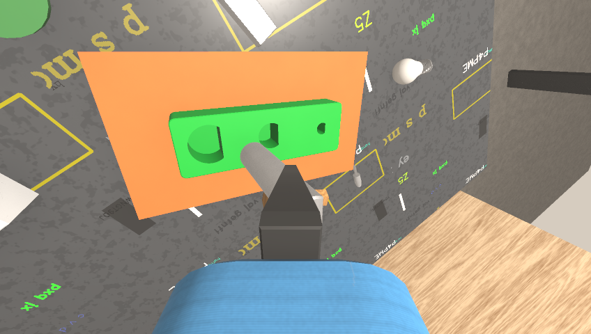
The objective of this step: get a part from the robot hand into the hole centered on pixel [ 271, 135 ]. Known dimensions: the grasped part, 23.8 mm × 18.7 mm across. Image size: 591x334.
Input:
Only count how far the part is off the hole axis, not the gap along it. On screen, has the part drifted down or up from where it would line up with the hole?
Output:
Down
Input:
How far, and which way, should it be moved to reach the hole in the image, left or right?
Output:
21.1 mm right
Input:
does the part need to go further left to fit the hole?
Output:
no
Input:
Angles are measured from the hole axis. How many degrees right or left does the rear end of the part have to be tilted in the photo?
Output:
2.3° left.
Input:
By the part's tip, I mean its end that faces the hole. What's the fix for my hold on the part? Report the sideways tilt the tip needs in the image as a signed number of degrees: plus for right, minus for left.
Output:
2.3°
